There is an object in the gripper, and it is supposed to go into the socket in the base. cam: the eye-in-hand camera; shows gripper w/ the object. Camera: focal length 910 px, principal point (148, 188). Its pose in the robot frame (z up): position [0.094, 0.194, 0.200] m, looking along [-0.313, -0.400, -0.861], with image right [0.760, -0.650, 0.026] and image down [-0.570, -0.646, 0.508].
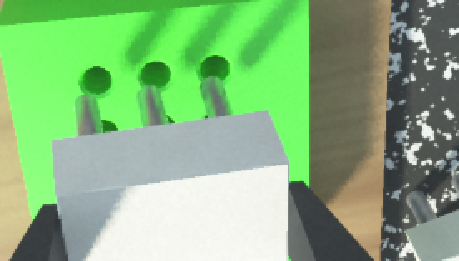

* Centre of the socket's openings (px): (158, 103)
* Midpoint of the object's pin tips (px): (151, 122)
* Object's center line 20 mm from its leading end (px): (165, 183)
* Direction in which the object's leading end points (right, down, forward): [-0.12, -0.60, 0.79]

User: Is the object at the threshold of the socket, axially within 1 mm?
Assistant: No
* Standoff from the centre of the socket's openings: 11.3 mm
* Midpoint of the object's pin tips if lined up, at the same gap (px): (160, 127)
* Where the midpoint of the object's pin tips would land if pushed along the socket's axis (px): (150, 97)

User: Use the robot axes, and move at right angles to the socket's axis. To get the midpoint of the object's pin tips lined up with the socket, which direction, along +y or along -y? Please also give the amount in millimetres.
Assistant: 2.1 mm -y

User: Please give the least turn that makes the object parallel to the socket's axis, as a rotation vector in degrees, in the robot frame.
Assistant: [-9, 0, 0]

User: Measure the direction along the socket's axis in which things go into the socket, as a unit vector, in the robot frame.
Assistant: [0.00, 0.00, -1.00]

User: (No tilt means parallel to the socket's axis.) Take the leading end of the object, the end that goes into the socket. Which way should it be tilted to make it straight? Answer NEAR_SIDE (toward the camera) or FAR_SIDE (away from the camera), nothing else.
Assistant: FAR_SIDE

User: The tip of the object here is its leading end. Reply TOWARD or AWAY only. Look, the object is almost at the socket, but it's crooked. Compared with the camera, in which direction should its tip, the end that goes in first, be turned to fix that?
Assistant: AWAY

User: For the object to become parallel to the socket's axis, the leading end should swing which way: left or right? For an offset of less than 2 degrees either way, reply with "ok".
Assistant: Right

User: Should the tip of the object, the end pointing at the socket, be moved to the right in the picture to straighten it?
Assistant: Yes

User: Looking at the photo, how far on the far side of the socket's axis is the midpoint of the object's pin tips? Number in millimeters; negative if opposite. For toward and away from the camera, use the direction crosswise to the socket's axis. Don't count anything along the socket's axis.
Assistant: -1.3

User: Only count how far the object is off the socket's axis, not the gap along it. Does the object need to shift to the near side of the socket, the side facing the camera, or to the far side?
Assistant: far

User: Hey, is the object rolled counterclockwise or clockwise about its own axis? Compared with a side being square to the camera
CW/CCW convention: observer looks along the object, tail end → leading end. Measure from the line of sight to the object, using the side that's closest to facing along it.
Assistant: Clockwise

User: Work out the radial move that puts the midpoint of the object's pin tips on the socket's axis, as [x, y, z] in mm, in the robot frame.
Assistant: [0.6, -2.1, 0.0]
